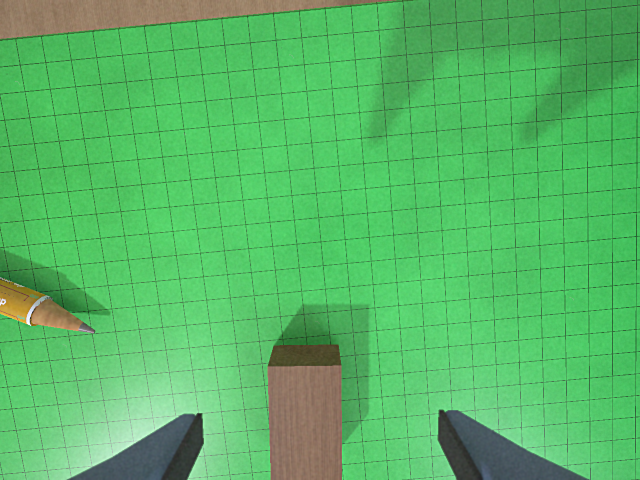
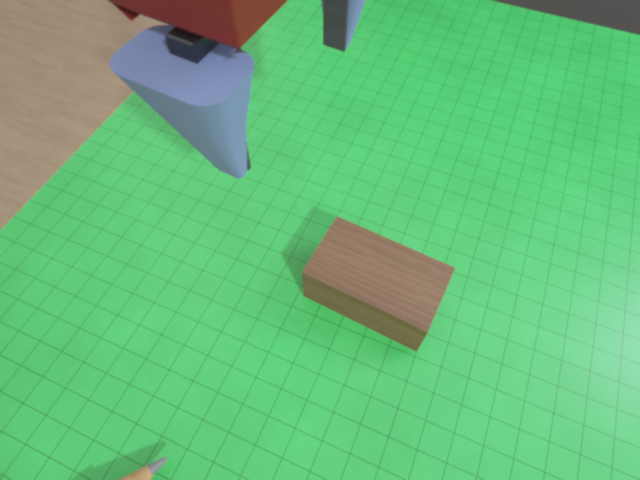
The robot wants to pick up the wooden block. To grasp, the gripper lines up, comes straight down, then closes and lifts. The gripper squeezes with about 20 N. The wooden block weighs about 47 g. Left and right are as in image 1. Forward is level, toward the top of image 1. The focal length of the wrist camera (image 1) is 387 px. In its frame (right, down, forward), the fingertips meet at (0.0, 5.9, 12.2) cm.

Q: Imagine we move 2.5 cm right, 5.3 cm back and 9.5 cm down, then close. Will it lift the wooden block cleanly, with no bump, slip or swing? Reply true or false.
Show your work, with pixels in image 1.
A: Open fingertips: (299, 414) and (427, 412)
Their height above the table: 1.6 cm
Way in: a finger hits the wooden block at (297, 435).
Answer: false

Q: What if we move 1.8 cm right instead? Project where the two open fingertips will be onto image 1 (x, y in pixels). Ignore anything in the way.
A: (260, 427) and (494, 424)

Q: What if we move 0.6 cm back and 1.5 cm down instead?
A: (216, 418) and (424, 416)

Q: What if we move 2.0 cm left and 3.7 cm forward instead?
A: (132, 313) and (376, 310)
